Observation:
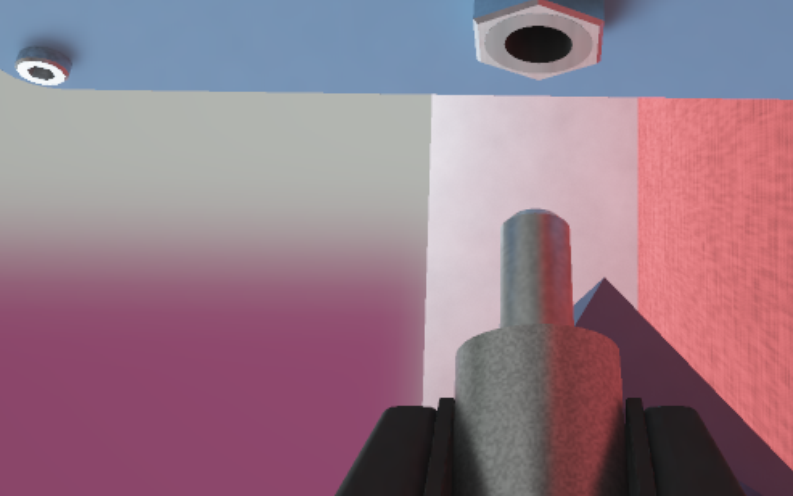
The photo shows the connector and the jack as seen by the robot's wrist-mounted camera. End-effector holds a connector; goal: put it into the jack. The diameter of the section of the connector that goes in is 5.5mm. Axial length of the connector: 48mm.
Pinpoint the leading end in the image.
(534, 220)
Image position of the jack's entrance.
(538, 44)
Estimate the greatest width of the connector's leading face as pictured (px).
48 px
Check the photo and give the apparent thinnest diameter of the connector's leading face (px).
23 px
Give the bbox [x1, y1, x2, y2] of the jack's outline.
[504, 25, 572, 62]
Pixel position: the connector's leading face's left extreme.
(510, 220)
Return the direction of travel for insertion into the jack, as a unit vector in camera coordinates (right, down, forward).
[0.02, -0.82, 0.57]
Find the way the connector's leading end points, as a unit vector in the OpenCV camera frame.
[-0.02, -0.78, 0.63]
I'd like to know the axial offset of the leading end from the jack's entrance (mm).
16.6 mm
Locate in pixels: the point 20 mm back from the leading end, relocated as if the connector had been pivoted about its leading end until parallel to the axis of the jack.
(529, 492)
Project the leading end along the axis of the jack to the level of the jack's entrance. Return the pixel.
(538, 44)
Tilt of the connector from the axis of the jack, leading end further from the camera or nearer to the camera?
Further
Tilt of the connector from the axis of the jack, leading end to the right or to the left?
Left
